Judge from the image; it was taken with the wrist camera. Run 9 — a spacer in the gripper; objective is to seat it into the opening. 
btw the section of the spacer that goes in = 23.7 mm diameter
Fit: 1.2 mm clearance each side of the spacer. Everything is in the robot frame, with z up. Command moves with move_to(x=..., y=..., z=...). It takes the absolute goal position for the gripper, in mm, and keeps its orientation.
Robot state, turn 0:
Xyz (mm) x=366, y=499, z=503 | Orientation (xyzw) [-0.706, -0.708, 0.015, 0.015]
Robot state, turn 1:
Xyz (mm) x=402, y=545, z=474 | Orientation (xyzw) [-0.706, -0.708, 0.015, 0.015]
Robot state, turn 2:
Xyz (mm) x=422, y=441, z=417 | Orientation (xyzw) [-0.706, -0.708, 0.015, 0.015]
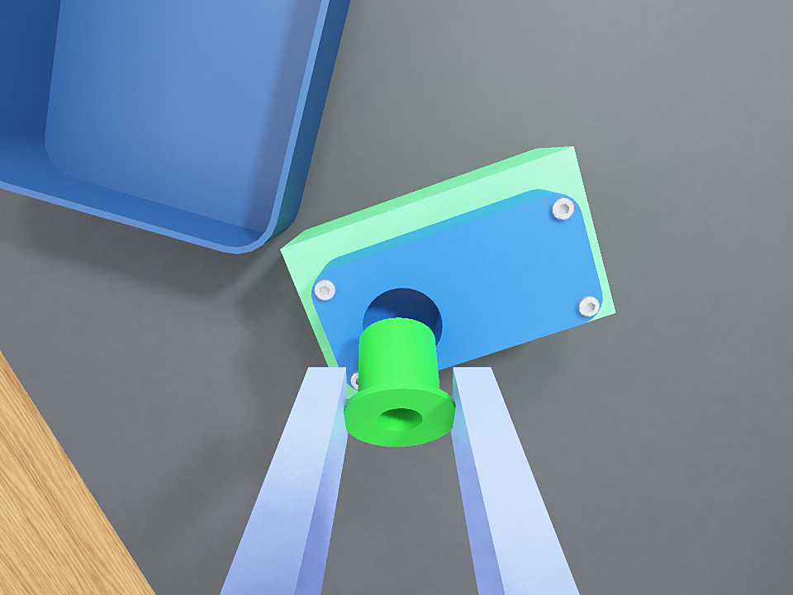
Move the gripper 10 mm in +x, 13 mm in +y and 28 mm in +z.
move_to(x=432, y=454, z=445)
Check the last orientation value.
[-0.706, -0.708, 0.015, 0.015]
